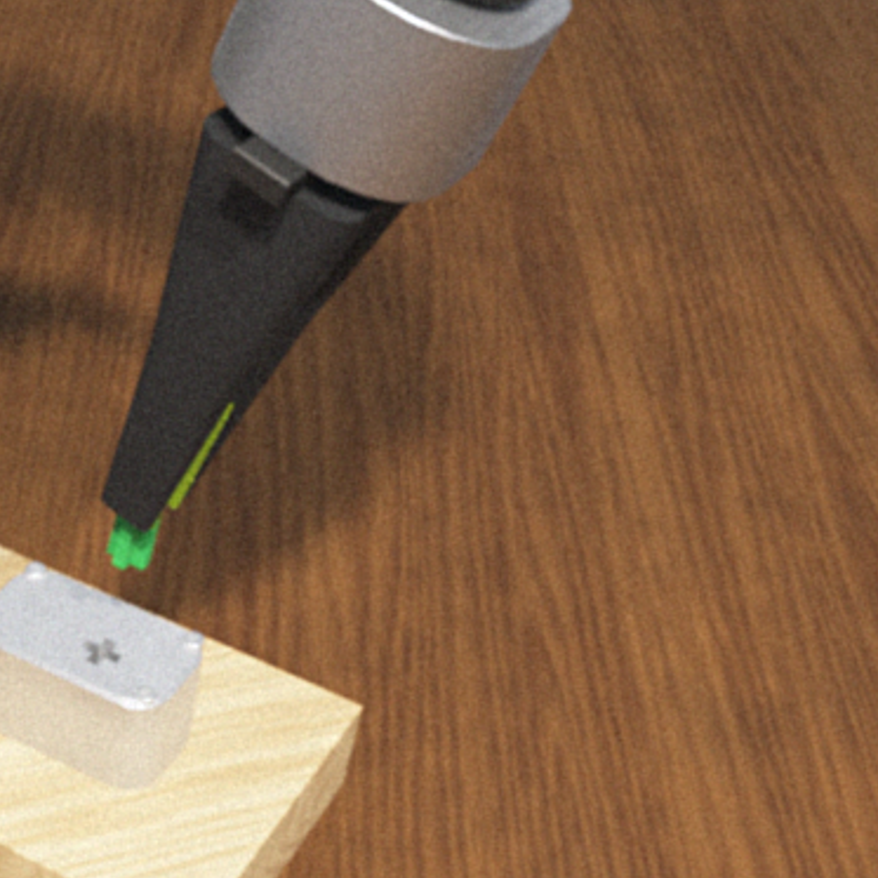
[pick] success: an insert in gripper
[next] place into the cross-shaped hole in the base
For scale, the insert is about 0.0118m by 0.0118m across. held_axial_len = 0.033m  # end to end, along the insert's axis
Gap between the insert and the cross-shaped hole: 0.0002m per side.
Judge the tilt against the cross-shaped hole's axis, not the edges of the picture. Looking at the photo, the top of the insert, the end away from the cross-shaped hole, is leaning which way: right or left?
right
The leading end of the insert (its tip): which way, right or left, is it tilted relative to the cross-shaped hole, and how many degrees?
Left, 6°
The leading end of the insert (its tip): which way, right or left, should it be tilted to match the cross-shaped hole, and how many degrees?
Right, 6°
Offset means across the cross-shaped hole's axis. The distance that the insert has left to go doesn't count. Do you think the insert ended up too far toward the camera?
No
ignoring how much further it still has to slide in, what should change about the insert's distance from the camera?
make it closer
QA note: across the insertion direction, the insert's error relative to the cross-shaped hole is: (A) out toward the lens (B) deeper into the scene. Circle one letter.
B
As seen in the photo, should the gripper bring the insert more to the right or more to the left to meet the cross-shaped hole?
It should bring it more to the left.
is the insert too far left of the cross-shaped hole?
no
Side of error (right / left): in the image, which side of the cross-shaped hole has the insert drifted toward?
Right
